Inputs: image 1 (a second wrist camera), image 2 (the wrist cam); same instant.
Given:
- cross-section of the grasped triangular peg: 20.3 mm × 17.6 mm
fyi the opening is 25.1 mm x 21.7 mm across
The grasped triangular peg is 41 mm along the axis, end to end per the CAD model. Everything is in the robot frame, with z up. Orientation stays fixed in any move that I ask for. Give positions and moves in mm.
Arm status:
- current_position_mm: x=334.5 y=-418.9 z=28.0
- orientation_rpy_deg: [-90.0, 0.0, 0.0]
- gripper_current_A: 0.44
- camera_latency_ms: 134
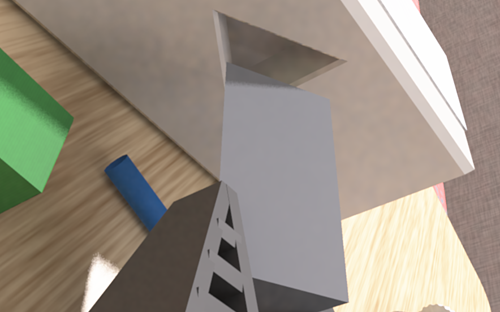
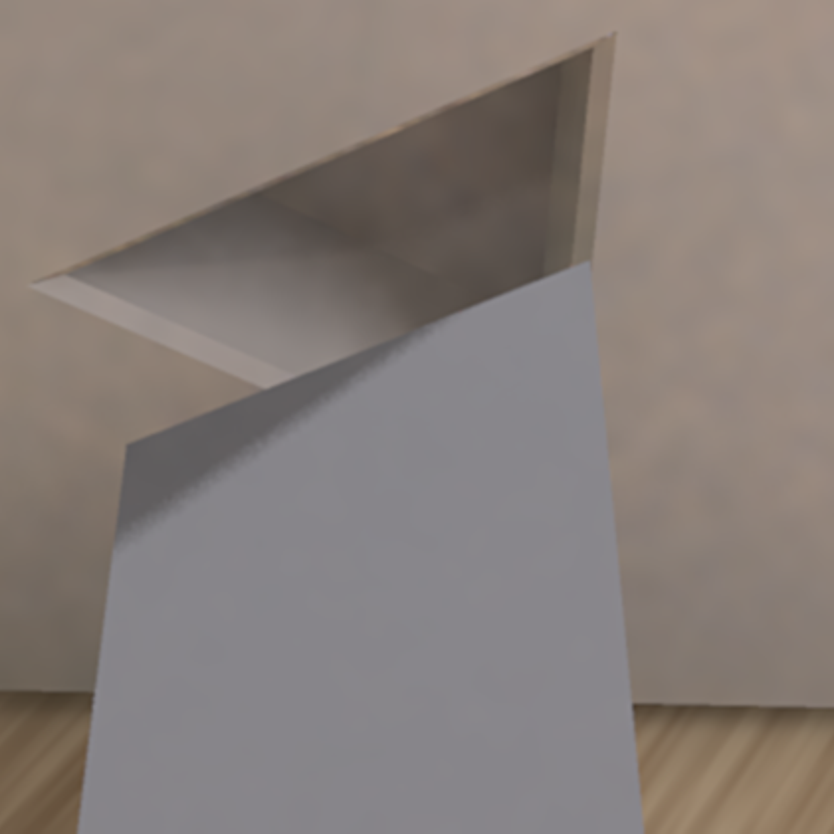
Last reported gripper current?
0.44 A
